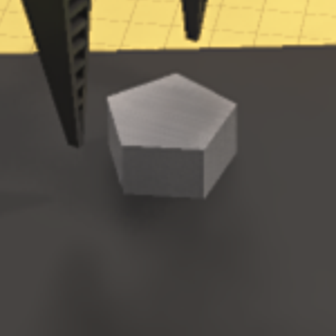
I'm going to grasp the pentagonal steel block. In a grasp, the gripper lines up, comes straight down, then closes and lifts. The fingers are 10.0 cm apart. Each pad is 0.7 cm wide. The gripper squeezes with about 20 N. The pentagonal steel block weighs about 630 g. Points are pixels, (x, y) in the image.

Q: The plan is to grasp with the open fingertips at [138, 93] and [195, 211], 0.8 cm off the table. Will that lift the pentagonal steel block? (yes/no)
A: yes
